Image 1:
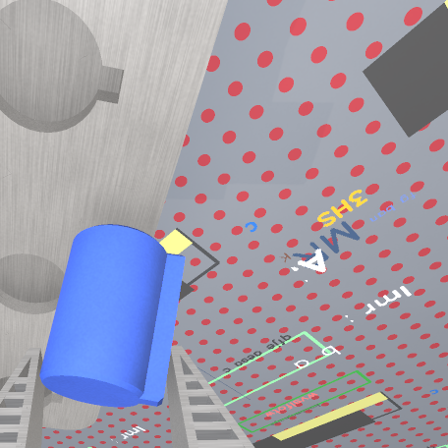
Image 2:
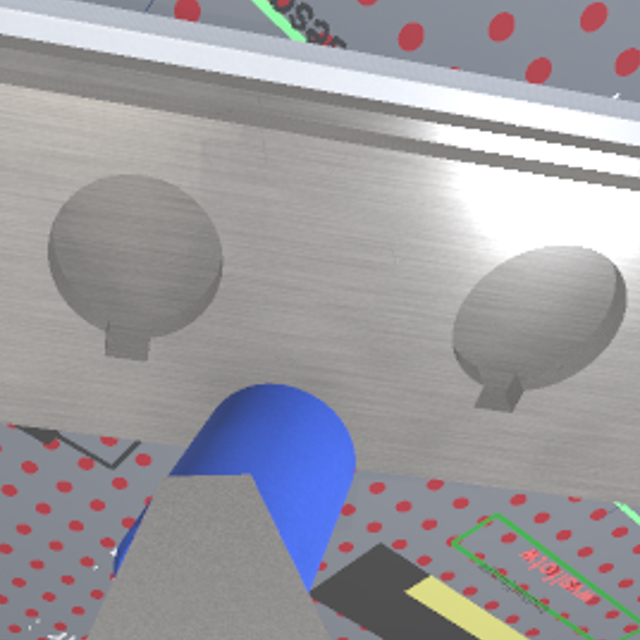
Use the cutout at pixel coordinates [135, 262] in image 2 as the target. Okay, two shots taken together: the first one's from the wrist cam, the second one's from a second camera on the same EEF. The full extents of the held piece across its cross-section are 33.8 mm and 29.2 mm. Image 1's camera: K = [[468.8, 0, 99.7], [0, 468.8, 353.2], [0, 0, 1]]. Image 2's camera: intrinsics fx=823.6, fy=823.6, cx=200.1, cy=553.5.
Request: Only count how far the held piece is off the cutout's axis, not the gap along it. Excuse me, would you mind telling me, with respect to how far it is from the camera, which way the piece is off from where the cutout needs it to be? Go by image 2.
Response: Too far from the camera
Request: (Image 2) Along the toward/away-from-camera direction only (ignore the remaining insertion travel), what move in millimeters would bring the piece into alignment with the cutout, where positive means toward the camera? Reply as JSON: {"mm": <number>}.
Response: {"mm": 31.9}
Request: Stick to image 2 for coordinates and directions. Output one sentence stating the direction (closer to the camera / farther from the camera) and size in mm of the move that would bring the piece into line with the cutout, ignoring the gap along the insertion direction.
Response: Move it 31.9 mm closer to the camera.
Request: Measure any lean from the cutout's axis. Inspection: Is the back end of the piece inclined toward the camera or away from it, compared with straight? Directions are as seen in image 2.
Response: The back end is inclined 9° toward the camera.
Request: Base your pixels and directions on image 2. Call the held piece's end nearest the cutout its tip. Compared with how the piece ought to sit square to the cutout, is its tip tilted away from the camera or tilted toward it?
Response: Away from the camera
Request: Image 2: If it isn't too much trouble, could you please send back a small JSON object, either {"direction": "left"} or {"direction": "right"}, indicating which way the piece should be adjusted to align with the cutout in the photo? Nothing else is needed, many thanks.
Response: {"direction": "left"}
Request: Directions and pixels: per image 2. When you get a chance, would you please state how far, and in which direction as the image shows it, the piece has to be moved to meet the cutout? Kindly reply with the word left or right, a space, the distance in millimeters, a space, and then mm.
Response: left 26.2 mm
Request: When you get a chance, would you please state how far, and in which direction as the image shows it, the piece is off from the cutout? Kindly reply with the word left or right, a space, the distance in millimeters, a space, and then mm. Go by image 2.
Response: right 26.2 mm
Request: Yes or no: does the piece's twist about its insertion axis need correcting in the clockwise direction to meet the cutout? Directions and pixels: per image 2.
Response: Yes
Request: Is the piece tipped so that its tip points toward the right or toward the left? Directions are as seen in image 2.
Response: Its tip points toward the right.
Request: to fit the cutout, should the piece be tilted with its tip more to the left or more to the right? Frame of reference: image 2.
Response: left
